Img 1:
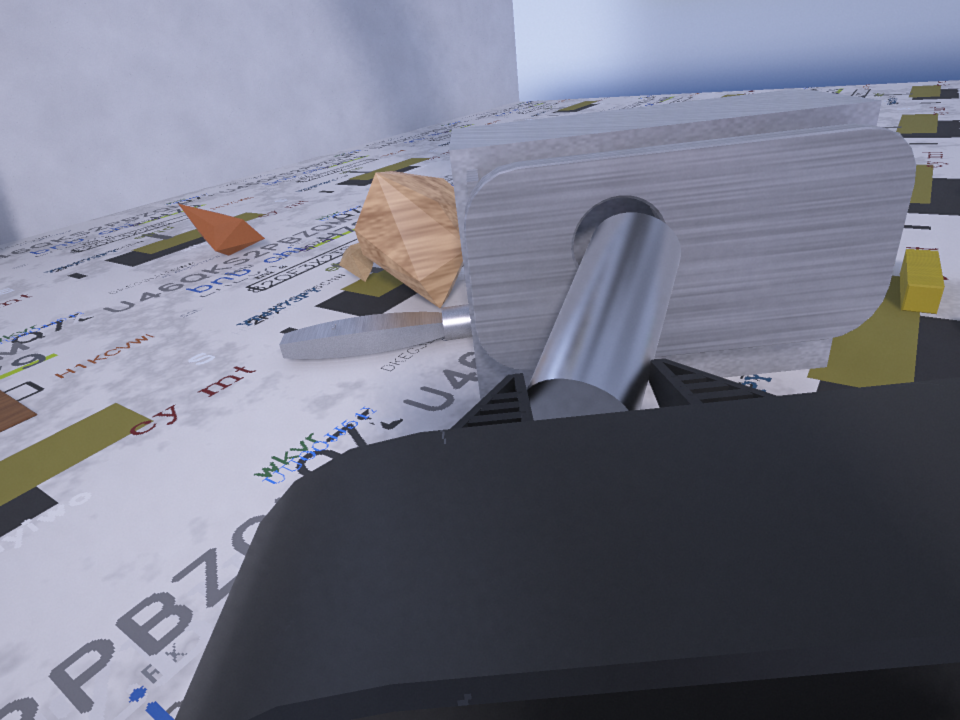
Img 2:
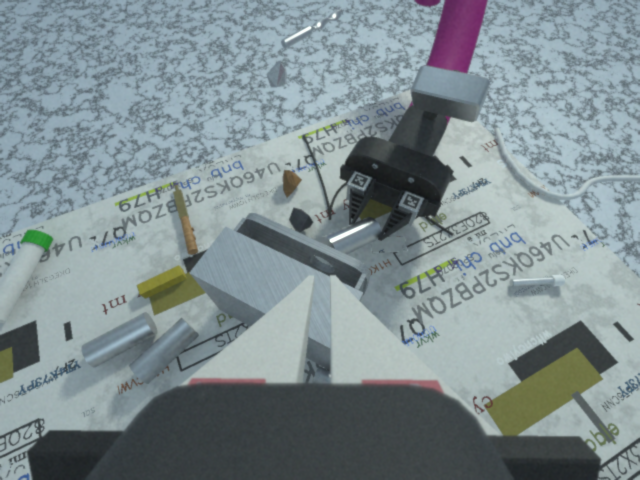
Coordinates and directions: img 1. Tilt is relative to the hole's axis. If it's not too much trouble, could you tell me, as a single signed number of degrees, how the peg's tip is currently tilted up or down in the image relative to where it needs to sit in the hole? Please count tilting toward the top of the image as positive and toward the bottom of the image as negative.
+20°
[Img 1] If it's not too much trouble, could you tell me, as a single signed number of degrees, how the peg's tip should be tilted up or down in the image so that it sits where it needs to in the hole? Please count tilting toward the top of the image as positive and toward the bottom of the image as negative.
-20°
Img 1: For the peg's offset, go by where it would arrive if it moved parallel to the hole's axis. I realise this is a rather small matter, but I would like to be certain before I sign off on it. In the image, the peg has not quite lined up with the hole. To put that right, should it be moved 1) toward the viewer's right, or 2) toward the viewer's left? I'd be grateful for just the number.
2
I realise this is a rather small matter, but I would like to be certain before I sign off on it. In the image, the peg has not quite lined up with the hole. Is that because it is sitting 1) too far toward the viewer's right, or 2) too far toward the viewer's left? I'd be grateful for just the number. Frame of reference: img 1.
1
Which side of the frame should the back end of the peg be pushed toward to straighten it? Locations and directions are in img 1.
Right
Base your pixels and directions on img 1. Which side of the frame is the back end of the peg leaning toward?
Left
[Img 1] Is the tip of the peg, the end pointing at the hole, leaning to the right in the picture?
Yes
